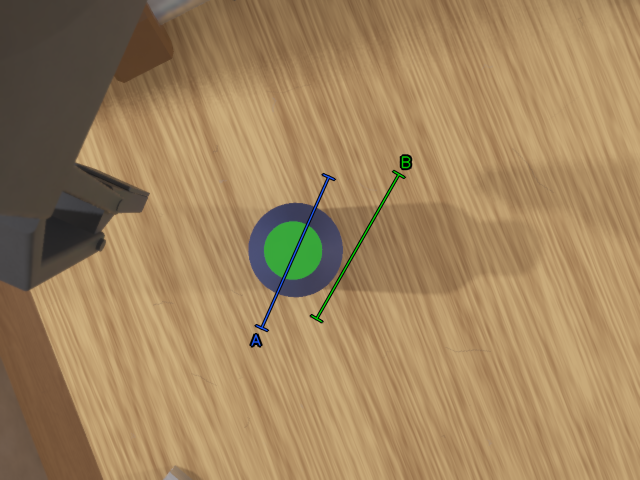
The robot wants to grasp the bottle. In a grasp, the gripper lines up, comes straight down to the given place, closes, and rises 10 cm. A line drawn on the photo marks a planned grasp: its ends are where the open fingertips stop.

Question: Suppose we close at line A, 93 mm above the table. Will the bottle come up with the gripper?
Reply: Yes
